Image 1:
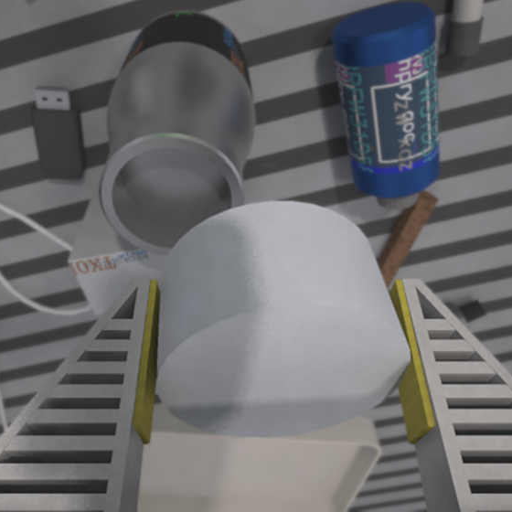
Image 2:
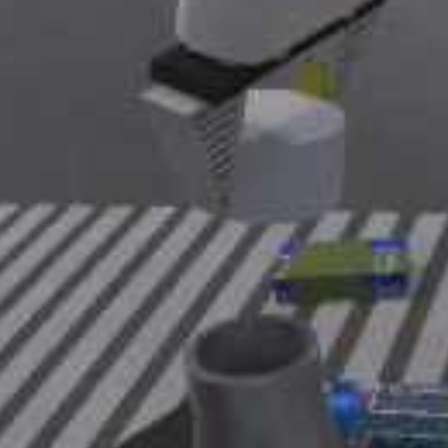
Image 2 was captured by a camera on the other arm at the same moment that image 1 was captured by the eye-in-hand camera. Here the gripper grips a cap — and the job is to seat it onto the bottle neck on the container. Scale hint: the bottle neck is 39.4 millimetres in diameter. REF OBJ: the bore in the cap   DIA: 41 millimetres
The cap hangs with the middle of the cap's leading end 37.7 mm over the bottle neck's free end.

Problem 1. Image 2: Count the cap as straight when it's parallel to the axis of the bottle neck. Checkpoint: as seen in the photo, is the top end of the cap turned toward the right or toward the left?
right
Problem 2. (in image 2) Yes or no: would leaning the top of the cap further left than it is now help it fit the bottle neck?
yes
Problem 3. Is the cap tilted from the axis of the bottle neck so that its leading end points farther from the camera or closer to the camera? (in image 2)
Farther
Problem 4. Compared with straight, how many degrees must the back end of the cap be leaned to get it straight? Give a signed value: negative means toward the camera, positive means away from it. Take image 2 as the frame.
+3°
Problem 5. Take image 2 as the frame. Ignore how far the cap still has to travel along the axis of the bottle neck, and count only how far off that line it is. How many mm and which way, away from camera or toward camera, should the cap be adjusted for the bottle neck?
20.5 mm toward the camera.
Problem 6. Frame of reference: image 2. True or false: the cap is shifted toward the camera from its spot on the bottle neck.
False
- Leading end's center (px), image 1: (267, 280)
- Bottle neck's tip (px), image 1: (172, 201)
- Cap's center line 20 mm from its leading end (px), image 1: (281, 366)
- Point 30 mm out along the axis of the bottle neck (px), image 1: (163, 273)
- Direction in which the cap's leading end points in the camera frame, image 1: [-0.08, -0.70, 0.71]
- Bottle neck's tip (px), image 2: (250, 346)
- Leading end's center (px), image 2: (265, 191)
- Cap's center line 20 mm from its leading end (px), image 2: (266, 126)
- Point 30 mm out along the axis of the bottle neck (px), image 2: (236, 251)
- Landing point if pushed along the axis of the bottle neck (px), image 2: (280, 307)
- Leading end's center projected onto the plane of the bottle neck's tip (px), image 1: (255, 186)
